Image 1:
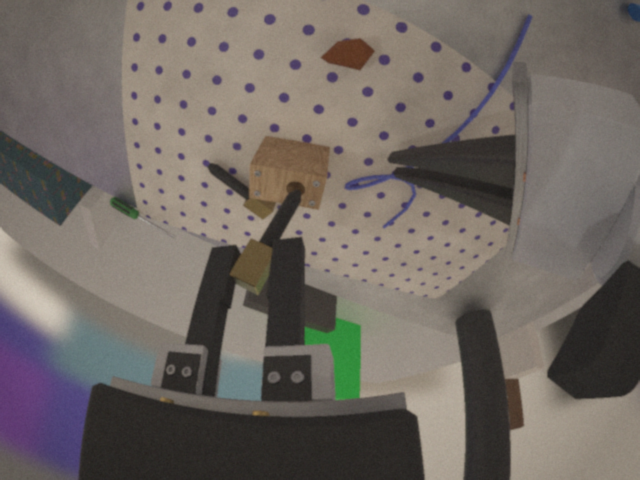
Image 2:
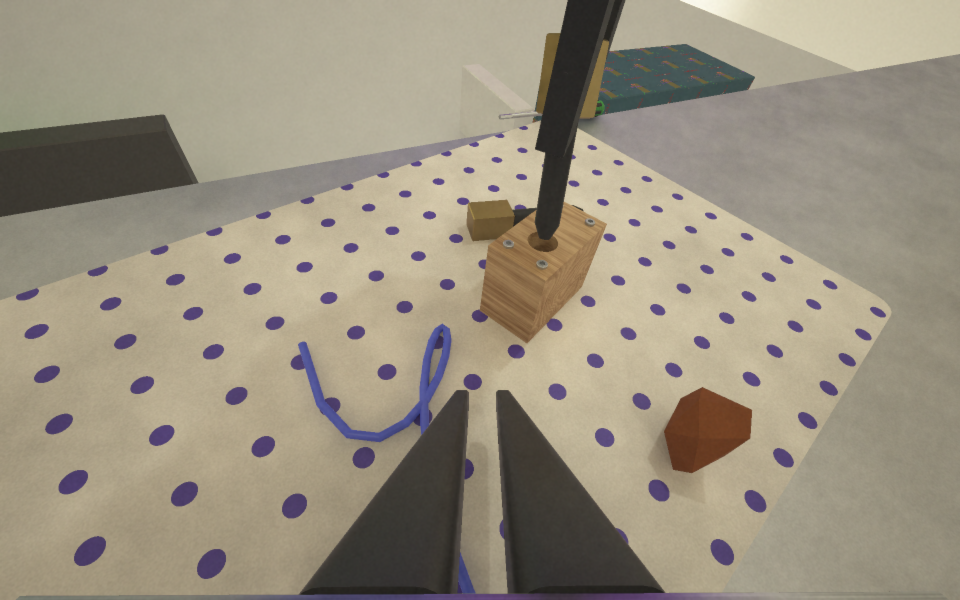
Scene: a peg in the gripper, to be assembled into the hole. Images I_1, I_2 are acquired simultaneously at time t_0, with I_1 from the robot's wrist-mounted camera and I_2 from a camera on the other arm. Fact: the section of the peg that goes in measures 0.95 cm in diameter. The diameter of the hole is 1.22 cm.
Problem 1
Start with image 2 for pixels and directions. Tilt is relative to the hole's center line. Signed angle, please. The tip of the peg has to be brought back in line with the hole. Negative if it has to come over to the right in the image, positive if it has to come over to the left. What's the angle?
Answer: 5°
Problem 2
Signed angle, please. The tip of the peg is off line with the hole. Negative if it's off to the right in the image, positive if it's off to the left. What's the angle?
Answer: -5°
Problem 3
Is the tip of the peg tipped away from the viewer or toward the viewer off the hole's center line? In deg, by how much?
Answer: 20 deg toward
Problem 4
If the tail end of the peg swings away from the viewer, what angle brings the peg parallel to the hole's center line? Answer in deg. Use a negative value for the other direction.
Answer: -20
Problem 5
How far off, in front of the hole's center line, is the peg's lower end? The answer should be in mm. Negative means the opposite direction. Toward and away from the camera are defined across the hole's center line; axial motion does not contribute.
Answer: +2
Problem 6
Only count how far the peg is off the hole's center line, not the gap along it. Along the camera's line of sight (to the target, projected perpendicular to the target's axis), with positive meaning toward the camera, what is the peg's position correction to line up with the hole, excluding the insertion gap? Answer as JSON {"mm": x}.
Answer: {"mm": -2}
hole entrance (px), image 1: (295, 189)
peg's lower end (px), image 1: (298, 191)
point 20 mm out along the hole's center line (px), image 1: (290, 210)
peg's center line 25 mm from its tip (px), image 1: (279, 223)
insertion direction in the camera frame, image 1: [0.07, -0.75, 0.66]
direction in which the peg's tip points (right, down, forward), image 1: [0.37, -0.80, 0.47]
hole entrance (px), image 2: (542, 241)
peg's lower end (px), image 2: (544, 237)
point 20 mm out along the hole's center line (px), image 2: (554, 198)
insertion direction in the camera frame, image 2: [-0.09, 0.65, 0.75]
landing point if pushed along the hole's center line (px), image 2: (542, 245)
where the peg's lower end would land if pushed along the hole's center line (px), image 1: (298, 188)
